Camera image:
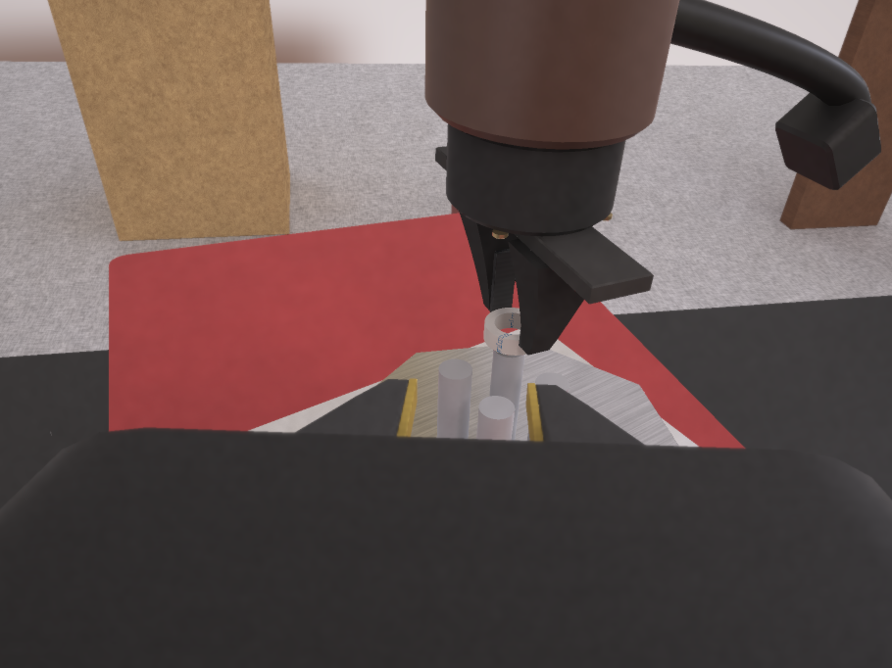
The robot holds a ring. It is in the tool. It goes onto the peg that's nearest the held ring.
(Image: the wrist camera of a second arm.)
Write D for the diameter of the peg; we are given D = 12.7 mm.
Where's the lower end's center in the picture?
(512, 338)
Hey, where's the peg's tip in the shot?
(509, 348)
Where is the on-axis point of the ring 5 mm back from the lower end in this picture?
(513, 328)
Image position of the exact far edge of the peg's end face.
(510, 338)
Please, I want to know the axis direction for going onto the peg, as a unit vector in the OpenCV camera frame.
[-0.06, 0.78, 0.62]
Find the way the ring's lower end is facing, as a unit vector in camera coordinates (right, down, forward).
[-0.06, 0.78, 0.63]
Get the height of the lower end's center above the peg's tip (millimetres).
5.0
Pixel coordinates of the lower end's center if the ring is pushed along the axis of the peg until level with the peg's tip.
(510, 349)
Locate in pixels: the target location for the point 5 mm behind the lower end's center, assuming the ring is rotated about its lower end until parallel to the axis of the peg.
(513, 328)
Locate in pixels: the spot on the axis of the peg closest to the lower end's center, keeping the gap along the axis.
(510, 337)
